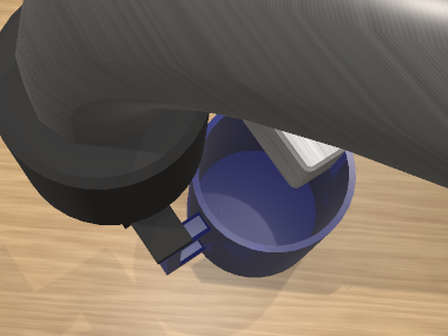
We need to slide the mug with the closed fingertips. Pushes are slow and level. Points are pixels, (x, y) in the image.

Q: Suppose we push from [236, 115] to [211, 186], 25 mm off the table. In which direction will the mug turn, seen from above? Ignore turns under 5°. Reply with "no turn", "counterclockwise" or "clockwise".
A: counterclockwise
